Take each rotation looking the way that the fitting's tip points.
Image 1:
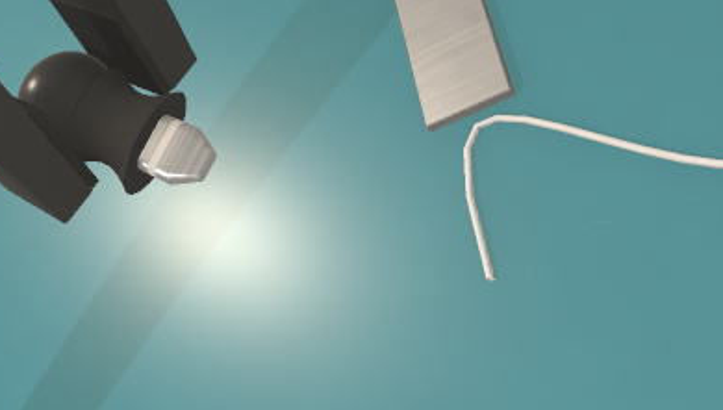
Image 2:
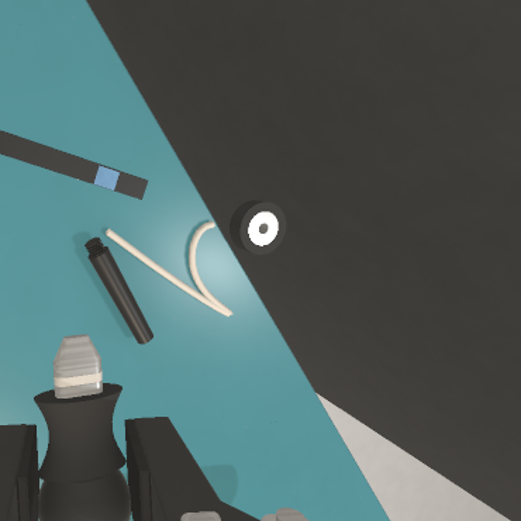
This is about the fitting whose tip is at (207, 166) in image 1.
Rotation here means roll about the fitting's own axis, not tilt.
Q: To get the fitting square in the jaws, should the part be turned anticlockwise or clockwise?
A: Anticlockwise
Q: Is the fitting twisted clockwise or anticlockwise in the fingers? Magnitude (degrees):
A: 14.4° clockwise
